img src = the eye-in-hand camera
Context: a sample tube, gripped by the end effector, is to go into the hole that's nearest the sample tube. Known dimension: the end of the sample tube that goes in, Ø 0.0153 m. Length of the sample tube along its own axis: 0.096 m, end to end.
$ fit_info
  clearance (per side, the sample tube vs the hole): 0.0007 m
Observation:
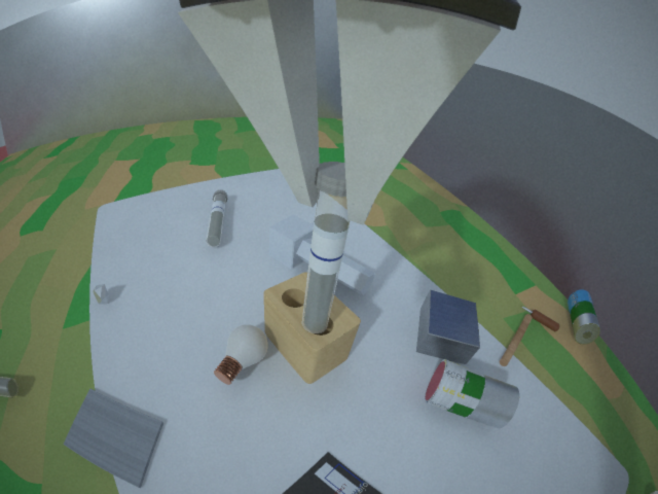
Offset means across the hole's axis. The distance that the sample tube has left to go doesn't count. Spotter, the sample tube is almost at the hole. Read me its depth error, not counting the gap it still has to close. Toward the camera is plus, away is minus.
+2.0 mm
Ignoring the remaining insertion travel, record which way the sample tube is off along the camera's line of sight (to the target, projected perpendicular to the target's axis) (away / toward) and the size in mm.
Toward, 2.0 mm
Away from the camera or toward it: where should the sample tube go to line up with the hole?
Away from it
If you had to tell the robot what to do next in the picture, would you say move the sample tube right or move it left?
I'd say move it right.
